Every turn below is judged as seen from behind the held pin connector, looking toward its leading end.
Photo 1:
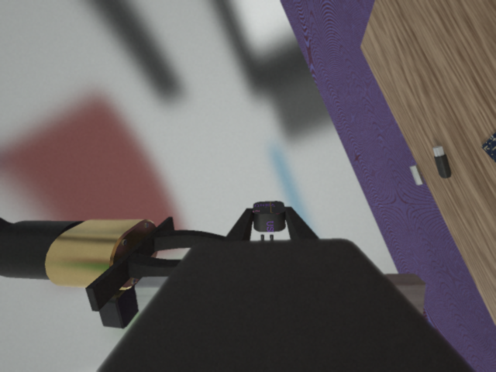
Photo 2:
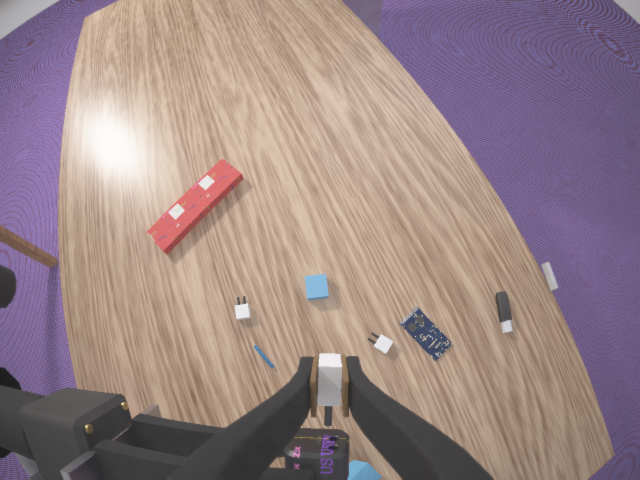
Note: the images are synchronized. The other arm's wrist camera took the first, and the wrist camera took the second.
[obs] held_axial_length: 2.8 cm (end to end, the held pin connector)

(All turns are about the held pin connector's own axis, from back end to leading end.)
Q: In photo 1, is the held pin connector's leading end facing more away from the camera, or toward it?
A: Toward
